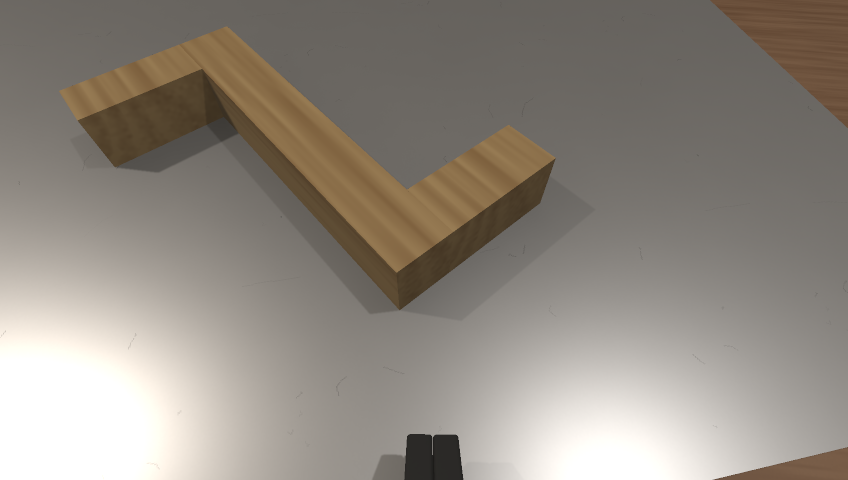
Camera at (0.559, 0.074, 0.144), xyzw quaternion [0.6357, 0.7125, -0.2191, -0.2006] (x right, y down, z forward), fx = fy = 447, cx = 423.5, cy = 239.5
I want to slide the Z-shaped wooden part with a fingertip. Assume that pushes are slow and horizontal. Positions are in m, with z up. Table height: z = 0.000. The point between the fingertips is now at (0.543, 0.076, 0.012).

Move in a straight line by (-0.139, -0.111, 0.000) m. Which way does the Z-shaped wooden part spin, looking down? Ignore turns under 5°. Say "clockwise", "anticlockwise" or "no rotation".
no rotation

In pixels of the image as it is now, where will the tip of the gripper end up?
(218, 101)

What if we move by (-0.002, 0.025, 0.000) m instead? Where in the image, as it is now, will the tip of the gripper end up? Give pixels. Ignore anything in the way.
(526, 478)
